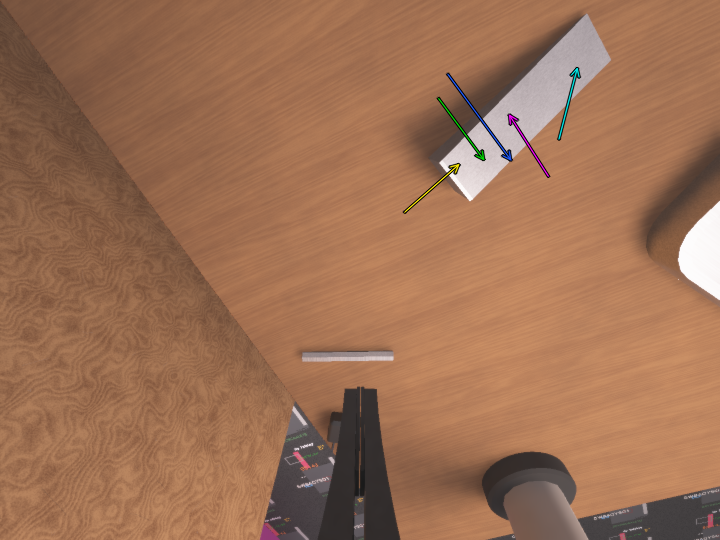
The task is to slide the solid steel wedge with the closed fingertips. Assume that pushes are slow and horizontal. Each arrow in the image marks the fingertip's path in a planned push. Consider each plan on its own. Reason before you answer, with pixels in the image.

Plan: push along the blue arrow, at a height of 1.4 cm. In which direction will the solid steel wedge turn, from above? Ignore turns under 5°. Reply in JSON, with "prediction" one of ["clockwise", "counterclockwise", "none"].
Center of mass: (498, 130)
Path: (447, 74) to (510, 159)
Looking along the push, its line passes 0.5 cm right of the center of mass.
Pushing on the right turns it counterclockwise.
Answer: {"prediction": "counterclockwise"}

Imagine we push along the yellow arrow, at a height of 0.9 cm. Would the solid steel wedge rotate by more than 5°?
Center of mass: (498, 130)
Path: (404, 212) to (458, 164)
The line of the push goes through the center of mass.
That leaves almost no lever to turn it.
Answer: No.
